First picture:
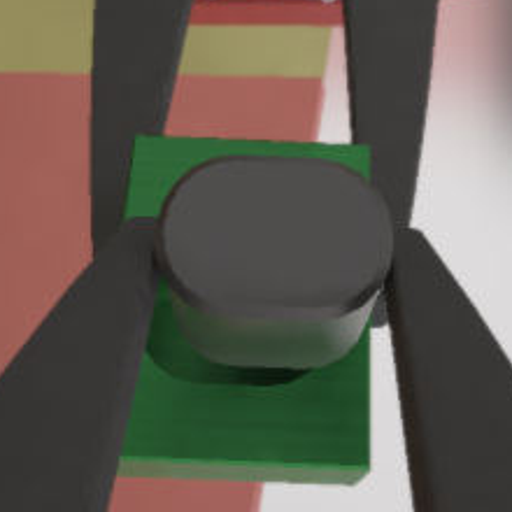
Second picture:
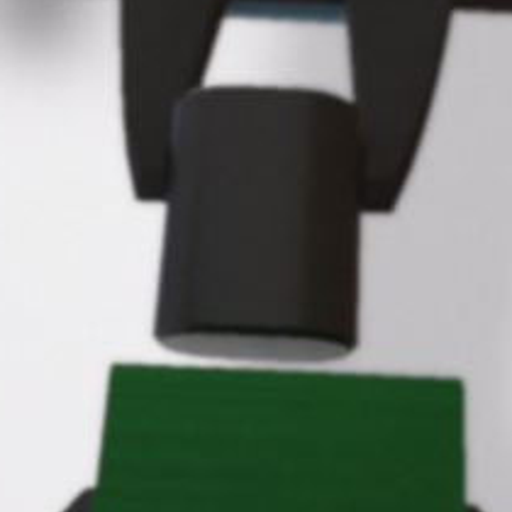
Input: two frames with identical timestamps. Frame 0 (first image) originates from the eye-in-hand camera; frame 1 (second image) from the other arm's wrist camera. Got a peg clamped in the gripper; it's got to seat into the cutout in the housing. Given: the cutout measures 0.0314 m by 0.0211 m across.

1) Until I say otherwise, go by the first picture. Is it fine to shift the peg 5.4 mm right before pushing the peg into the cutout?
Not yet. That move goes the wrong way. Shift the peg 5.4 mm left. Then push it straight in.
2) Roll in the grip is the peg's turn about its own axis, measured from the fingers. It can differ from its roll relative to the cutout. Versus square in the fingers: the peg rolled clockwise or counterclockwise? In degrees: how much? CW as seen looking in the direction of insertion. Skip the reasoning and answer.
0 deg
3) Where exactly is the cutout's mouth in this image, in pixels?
[236, 308]
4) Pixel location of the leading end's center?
[271, 297]
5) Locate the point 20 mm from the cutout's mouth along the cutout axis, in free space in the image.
[234, 278]
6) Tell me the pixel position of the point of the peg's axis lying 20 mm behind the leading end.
[273, 265]
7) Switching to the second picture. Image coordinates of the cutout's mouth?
[290, 406]
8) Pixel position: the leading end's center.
[254, 349]
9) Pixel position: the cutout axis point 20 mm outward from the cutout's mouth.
[297, 265]
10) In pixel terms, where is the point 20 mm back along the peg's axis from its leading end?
[263, 214]
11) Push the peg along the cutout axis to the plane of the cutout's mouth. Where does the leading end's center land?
[251, 404]
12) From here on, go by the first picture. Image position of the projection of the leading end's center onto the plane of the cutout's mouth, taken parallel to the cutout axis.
[271, 307]
